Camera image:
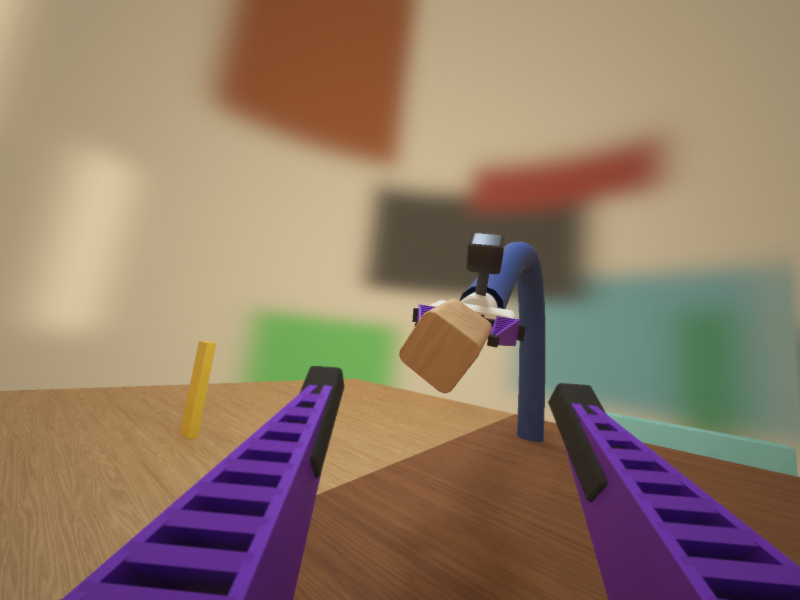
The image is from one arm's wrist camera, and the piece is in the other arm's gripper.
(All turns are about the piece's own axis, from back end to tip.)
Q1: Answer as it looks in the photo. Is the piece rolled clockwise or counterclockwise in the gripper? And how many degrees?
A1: Clockwise, 28°
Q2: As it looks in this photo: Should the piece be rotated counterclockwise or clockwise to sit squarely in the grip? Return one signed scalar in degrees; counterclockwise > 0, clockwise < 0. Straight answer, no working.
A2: 28
